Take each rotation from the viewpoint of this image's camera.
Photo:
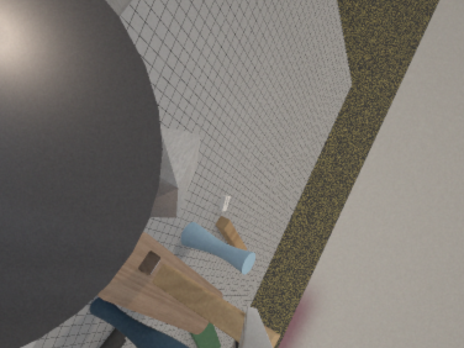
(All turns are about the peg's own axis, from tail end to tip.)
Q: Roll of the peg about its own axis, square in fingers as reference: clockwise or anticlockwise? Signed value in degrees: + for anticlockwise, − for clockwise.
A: -25

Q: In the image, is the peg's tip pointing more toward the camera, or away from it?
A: away

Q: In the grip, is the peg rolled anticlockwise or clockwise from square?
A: clockwise
